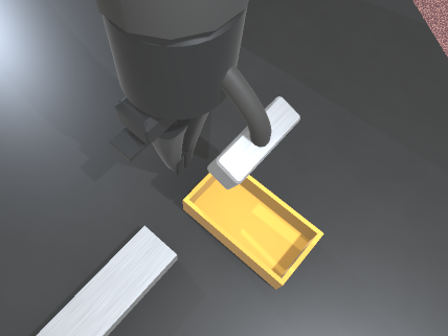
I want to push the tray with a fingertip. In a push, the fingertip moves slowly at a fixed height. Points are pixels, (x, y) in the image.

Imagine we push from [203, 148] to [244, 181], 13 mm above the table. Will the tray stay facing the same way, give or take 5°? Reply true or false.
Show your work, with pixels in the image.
In the image, it goes mostly right.
The center of mass is at [249, 222].
The push's line passes above the center of mass.
Pushing right, above the center of mass, turns it clockwise.
Answer: false
